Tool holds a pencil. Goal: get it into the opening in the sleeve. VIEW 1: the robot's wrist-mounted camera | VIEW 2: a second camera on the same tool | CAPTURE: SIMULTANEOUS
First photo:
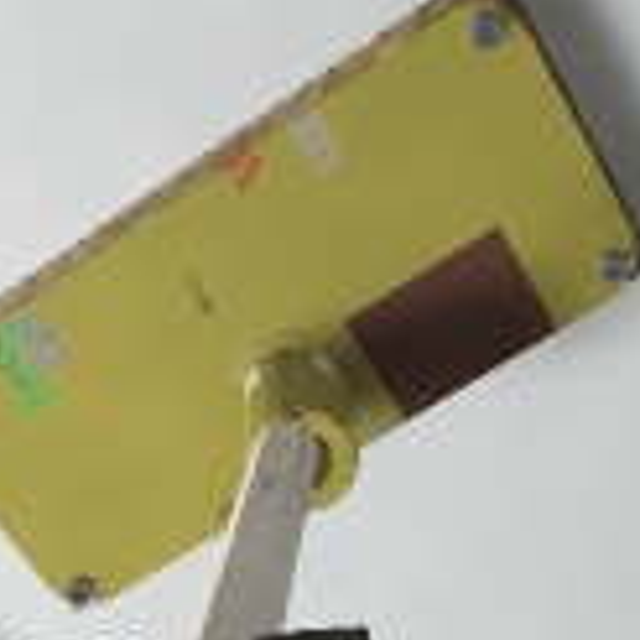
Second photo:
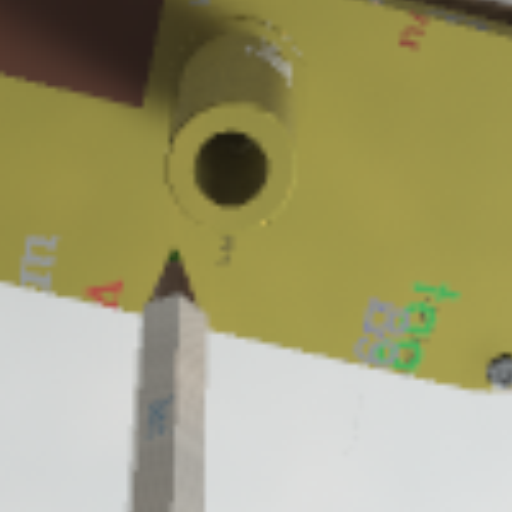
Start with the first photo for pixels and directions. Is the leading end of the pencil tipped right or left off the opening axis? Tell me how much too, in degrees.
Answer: 7° right
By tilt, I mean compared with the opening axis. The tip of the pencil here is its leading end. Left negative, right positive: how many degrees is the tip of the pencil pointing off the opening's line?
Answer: 7°
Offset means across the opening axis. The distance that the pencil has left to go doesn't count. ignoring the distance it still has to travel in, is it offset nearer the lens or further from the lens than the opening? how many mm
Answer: nearer the lens, 12.3 mm
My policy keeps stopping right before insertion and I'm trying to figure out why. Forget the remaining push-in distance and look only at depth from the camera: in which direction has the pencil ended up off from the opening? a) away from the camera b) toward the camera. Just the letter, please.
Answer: b
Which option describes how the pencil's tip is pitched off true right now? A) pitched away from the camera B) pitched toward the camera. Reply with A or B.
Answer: A
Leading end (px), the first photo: x=297, y=410
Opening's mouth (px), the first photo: x=302, y=463
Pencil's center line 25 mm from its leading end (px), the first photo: x=283, y=461
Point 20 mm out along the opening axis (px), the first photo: x=308, y=513
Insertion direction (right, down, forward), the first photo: [0.01, -0.49, 0.87]
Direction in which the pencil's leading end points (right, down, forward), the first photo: [0.14, -0.43, 0.89]
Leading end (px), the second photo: x=174, y=251
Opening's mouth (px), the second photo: x=230, y=169
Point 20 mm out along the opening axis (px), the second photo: x=225, y=223
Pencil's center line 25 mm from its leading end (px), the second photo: x=171, y=350
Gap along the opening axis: 6.9 mm
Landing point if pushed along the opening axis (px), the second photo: x=177, y=233
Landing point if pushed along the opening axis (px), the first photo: x=295, y=395
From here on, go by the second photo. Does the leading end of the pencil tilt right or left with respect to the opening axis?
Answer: Left
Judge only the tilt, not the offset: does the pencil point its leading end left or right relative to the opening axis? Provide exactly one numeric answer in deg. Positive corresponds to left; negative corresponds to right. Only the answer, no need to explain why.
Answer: 3
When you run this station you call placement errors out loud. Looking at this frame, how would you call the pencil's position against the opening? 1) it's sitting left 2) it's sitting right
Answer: 1
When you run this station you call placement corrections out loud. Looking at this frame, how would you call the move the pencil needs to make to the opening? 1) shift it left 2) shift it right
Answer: 2
